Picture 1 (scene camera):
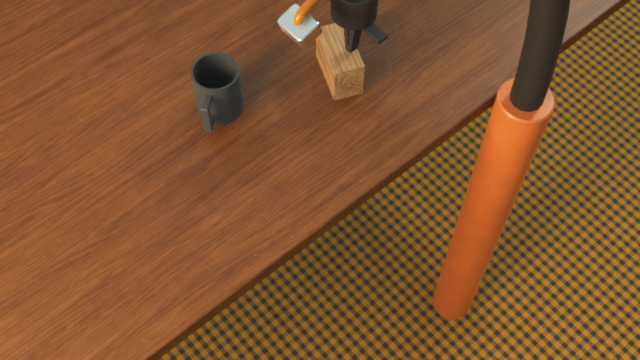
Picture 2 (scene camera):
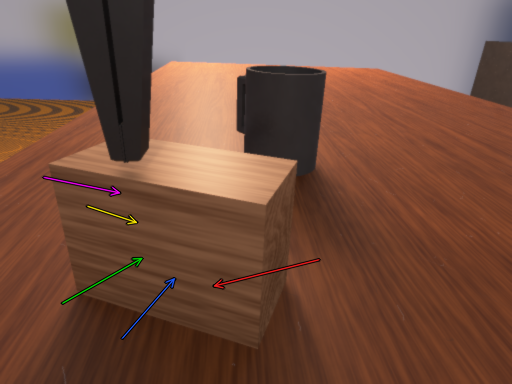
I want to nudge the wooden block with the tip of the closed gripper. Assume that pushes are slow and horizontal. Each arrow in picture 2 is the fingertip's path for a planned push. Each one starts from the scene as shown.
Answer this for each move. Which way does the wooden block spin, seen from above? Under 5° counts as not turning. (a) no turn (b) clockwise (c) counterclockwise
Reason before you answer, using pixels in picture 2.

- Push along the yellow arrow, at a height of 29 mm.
Center of mass: (182, 229)
Path: (87, 206) to (136, 222)
The line of the push goes through the center of mass.
That leaves almost no lever to turn it.
Answer: a

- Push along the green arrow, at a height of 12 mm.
Center of mass: (182, 229)
Path: (62, 303) to (141, 258)
Looking along the push, its line passes 23 mm left of the center of mass.
Pushing on the left turns it clockwise.
Answer: b

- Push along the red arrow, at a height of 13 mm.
Center of mass: (182, 229)
Path: (319, 259) to (214, 285)
Looking along the push, its line passes 20 mm left of the center of mass.
Pushing on the left turns it clockwise.
Answer: b
